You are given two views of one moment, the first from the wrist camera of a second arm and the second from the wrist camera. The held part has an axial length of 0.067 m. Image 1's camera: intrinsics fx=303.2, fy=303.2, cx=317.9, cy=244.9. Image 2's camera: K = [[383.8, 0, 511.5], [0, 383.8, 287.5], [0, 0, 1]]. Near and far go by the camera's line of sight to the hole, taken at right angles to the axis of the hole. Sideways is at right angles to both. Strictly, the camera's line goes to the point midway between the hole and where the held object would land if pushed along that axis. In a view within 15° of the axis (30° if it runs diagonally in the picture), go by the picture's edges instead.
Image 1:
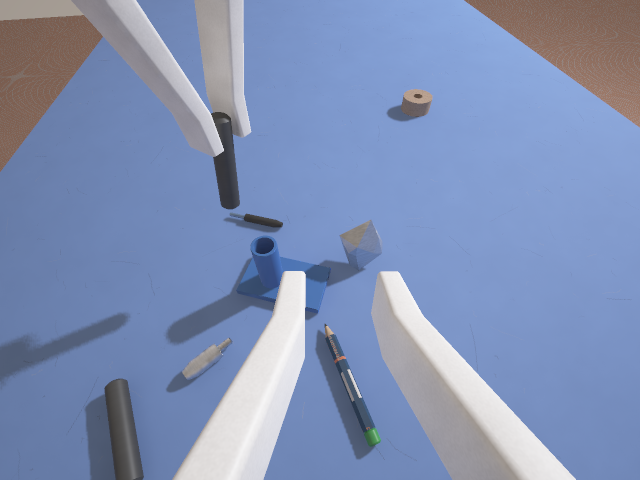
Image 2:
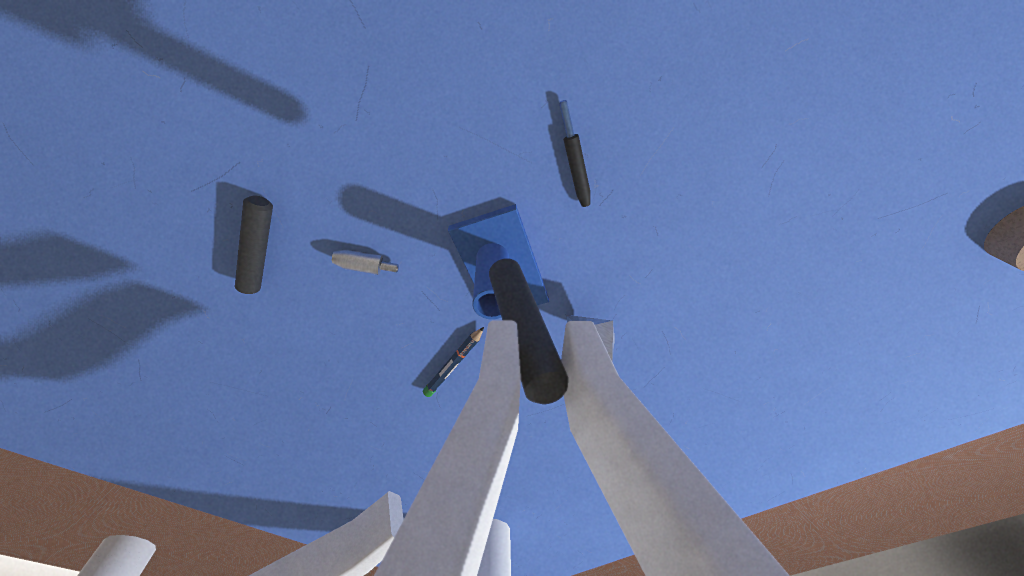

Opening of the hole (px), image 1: (263, 245)
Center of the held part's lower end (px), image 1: (230, 205)
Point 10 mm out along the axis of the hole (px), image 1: (261, 237)
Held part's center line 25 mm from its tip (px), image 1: (226, 176)
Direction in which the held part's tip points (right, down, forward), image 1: [-0.09, 0.71, 0.69]
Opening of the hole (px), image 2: (491, 305)
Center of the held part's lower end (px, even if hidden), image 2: (503, 269)
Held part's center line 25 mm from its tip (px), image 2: (517, 305)
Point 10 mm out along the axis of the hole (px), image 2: (491, 317)
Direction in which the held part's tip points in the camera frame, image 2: [-0.22, -0.58, 0.79]
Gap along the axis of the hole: 18.0 mm
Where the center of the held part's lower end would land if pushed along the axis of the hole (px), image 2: (503, 248)
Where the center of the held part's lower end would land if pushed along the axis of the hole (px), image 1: (236, 221)
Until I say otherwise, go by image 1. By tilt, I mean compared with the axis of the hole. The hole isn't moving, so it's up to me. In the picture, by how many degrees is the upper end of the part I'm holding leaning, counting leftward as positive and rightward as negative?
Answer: -9°
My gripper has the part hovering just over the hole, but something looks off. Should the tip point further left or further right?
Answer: Further right.
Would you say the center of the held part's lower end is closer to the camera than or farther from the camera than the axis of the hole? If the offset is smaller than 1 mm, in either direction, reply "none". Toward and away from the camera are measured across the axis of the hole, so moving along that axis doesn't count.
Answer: Farther
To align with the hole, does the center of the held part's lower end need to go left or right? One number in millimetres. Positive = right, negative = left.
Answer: +14.2
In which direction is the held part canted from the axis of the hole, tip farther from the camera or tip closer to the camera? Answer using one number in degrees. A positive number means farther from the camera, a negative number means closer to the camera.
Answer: -6
